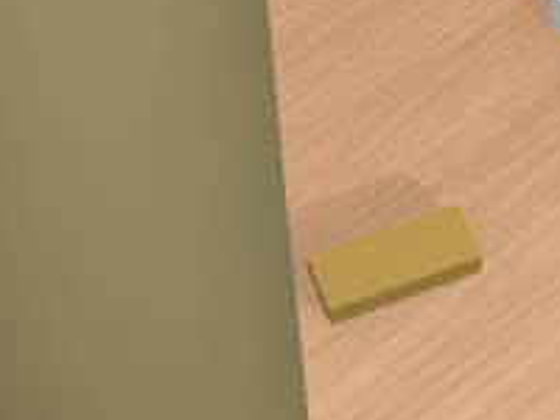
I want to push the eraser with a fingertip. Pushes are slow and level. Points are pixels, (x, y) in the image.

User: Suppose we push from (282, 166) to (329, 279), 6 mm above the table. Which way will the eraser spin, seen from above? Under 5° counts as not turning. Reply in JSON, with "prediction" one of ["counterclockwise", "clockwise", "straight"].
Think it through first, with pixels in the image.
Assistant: In the image, it goes mostly down.
The center of mass is at (394, 263).
The push's line passes left of the center of mass.
Pushing down, left of the center of mass, turns it counterclockwise.
Answer: {"prediction": "counterclockwise"}
